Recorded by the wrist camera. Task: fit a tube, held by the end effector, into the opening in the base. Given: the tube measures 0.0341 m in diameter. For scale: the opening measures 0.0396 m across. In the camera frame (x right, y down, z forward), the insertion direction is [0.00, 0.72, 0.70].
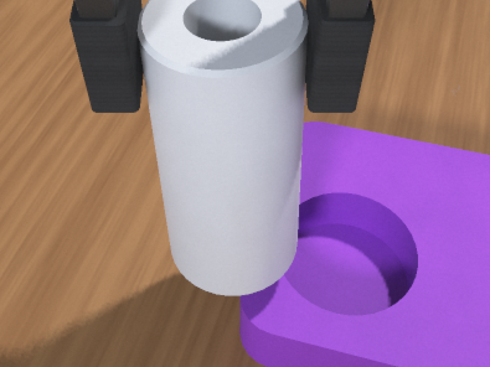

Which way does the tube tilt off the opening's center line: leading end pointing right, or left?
right

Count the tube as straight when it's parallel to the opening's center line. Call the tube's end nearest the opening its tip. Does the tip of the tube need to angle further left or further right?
Further left

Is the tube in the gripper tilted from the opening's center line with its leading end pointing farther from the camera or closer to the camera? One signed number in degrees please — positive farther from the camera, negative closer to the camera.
-1.8

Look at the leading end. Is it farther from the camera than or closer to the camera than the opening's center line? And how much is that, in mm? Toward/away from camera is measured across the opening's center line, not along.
closer, 8 mm

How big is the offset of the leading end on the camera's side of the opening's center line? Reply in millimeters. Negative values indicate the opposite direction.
8

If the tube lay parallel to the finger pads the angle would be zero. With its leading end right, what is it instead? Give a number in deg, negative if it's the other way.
1.8
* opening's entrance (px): [346, 249]
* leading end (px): [233, 238]
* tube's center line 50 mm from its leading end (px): [226, 106]
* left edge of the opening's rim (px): [277, 240]
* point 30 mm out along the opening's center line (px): [360, 185]
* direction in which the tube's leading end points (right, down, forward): [0.03, 0.74, 0.67]
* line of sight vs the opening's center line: 33.1°
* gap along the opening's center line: 10 mm
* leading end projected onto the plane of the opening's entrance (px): [233, 259]
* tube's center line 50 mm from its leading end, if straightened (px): [233, 112]
